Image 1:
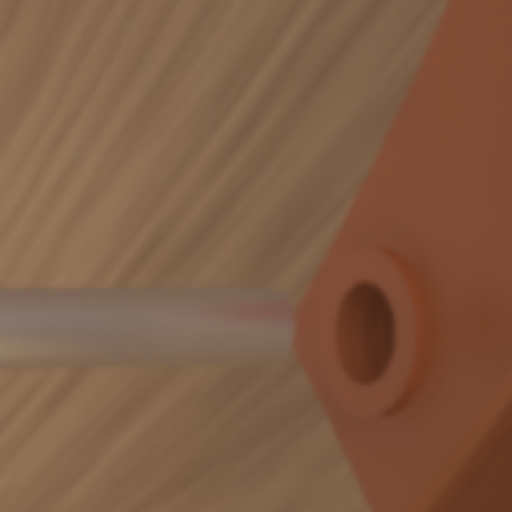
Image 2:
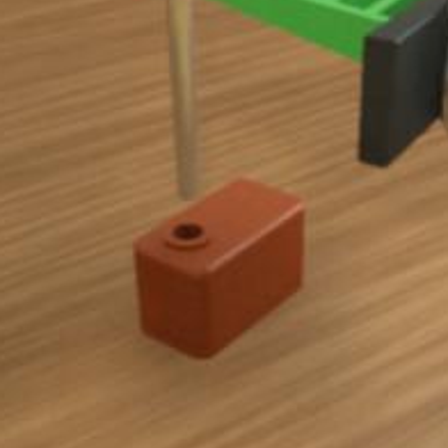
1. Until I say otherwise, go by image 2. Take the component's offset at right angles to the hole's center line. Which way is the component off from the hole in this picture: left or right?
right
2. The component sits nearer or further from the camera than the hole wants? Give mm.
Further, 0.8 mm.
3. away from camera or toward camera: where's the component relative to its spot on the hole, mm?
away from camera, 0.8 mm
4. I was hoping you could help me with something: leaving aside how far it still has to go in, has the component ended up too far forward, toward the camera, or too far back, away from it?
back
